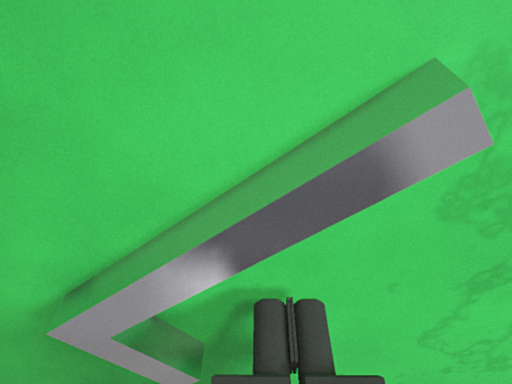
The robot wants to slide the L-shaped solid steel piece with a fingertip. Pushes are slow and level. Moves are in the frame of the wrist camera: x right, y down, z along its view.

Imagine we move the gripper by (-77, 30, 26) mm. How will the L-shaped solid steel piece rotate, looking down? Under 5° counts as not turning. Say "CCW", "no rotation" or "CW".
CW

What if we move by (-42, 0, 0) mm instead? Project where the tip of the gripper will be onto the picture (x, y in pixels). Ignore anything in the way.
(169, 303)
